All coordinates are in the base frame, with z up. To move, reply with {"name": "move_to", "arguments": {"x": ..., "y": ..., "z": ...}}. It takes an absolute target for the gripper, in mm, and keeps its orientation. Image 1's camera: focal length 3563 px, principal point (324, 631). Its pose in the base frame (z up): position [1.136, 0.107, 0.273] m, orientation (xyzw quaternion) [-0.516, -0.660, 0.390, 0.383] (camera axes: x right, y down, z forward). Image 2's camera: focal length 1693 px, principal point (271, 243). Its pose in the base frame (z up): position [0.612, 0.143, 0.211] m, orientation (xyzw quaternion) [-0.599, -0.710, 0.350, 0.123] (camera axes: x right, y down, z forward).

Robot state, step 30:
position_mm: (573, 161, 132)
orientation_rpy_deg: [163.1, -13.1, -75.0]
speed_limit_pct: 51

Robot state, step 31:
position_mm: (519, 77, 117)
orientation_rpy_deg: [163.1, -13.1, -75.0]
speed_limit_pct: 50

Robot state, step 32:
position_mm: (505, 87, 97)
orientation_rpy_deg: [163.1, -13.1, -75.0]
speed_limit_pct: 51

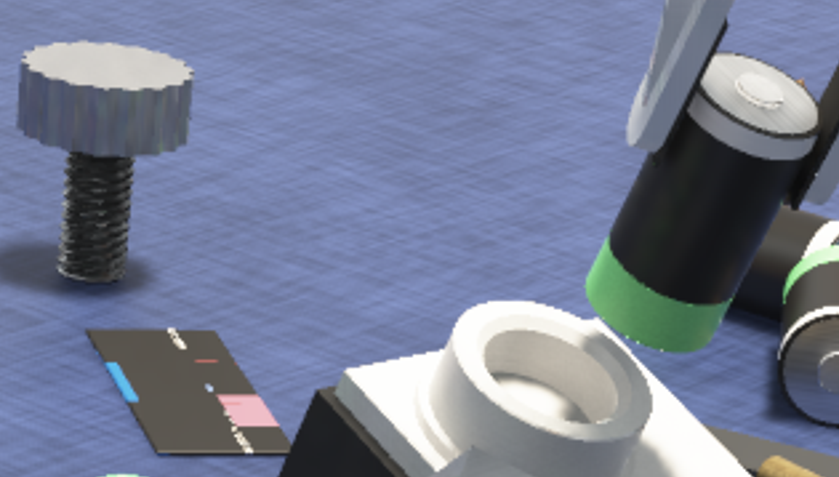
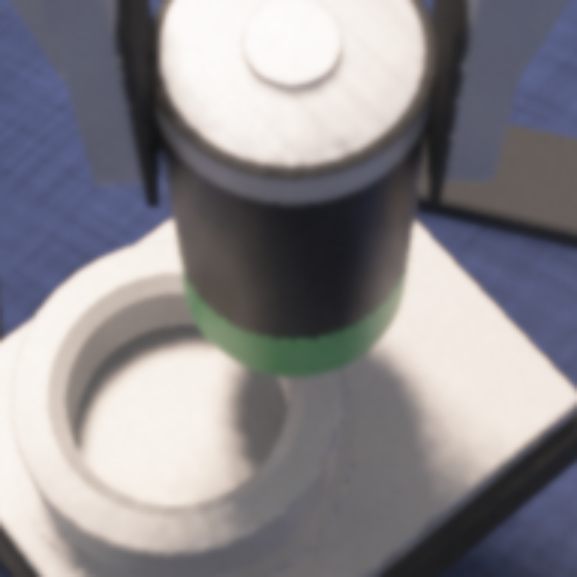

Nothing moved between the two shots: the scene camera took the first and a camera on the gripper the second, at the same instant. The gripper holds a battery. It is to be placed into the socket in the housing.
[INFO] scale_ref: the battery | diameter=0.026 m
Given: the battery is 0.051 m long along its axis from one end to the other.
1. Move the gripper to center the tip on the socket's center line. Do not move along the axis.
{"name": "move_to", "arguments": {"x": 518, "y": 75, "z": 97}}
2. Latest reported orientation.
[163.1, -13.1, -75.0]
